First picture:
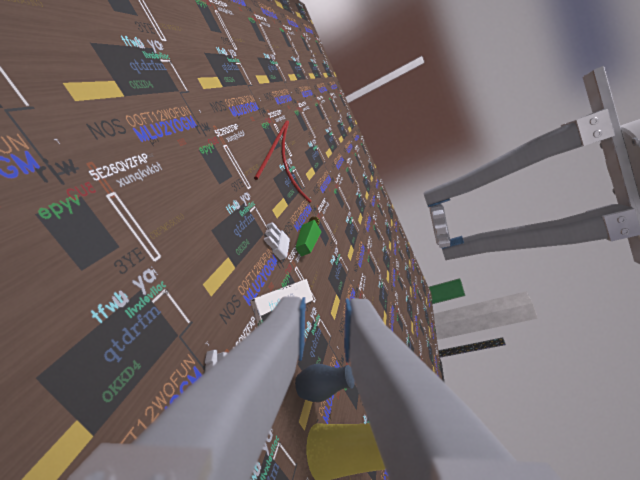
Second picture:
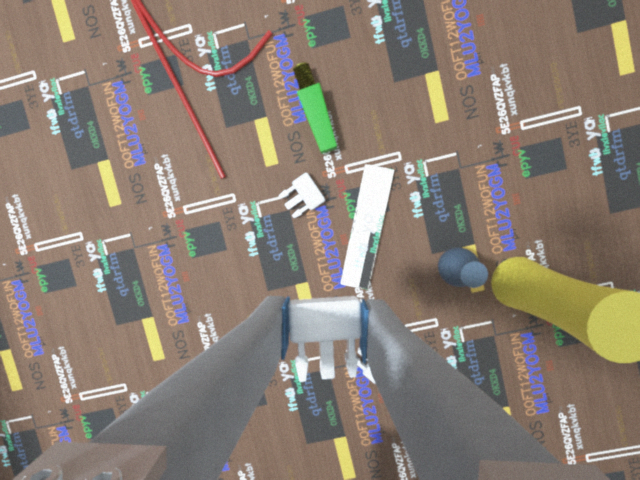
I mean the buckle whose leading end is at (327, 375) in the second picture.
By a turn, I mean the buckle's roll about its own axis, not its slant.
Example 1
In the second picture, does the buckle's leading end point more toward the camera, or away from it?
Away
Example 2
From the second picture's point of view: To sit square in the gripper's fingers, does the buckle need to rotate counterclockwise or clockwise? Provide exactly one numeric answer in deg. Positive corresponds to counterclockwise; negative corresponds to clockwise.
-6
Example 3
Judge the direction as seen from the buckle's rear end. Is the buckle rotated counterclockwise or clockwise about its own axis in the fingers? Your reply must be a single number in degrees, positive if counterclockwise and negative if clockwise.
6
